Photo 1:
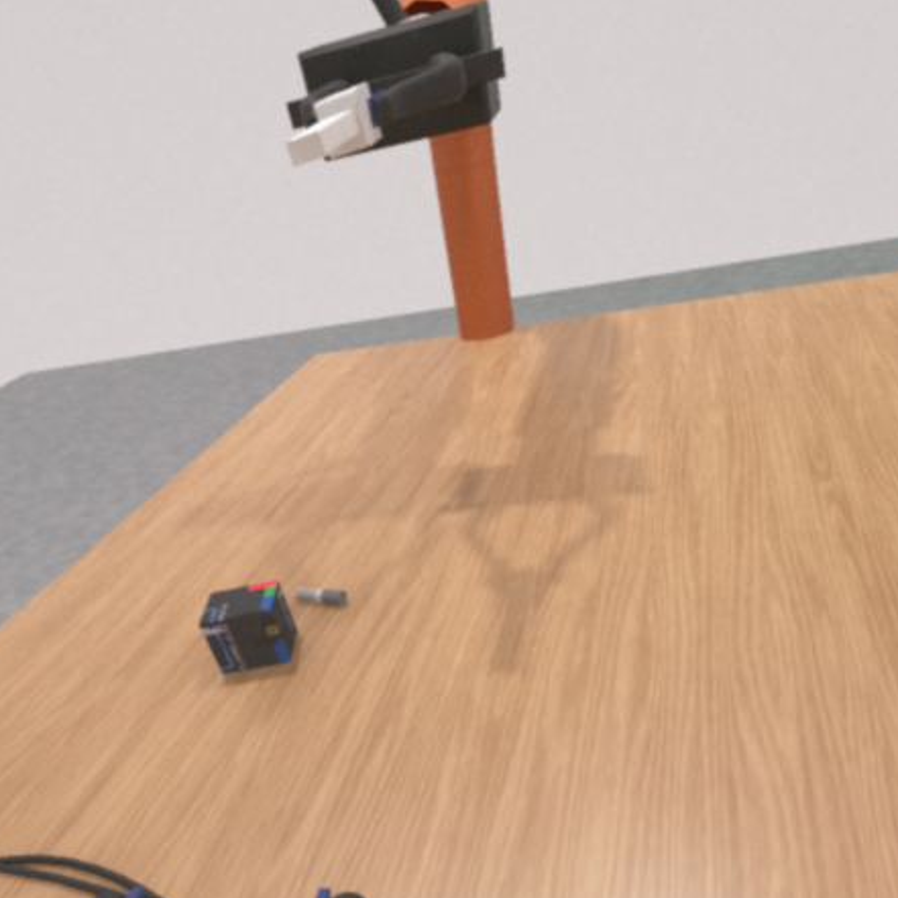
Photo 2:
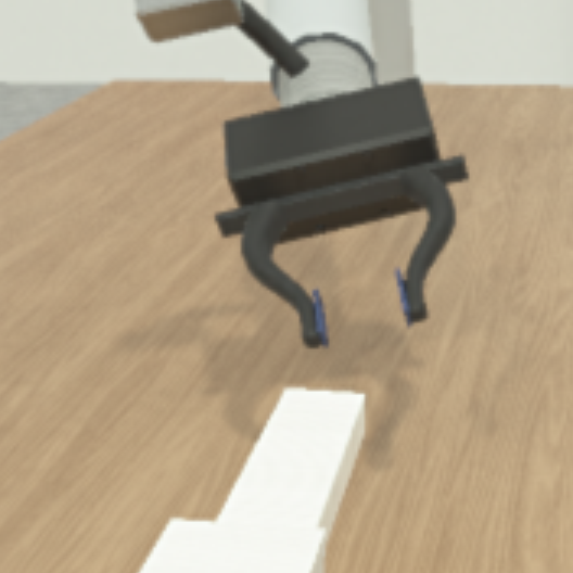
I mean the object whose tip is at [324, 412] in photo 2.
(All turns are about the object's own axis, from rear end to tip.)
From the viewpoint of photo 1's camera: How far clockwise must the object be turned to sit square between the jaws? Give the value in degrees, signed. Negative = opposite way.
+5
